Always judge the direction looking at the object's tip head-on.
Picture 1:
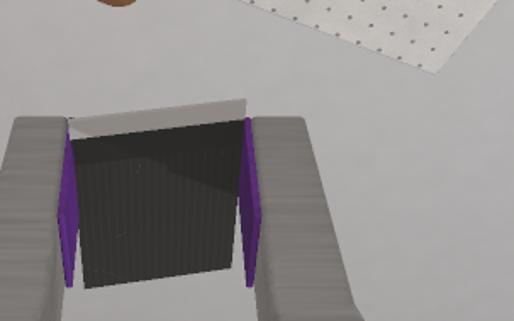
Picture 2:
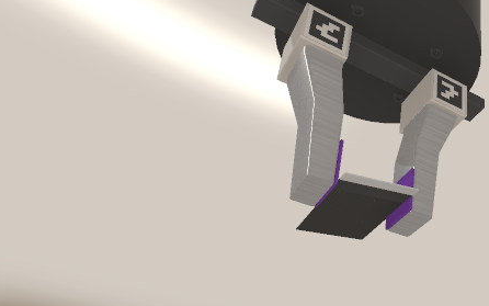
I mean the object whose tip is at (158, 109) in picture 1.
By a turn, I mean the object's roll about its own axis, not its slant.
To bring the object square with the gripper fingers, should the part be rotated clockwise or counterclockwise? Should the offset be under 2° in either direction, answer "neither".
clockwise
